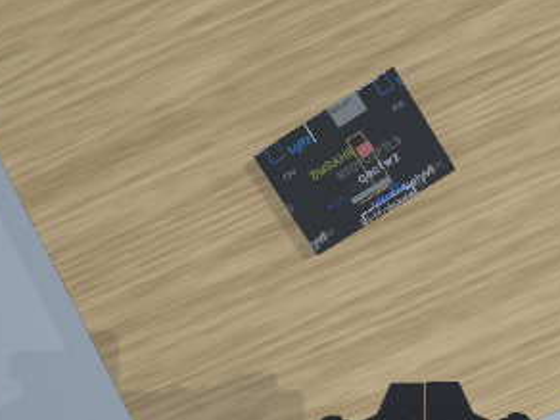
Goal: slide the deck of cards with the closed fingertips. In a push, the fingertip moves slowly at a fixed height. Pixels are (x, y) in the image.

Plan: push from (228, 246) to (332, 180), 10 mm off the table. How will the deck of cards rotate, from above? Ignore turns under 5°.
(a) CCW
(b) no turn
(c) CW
b
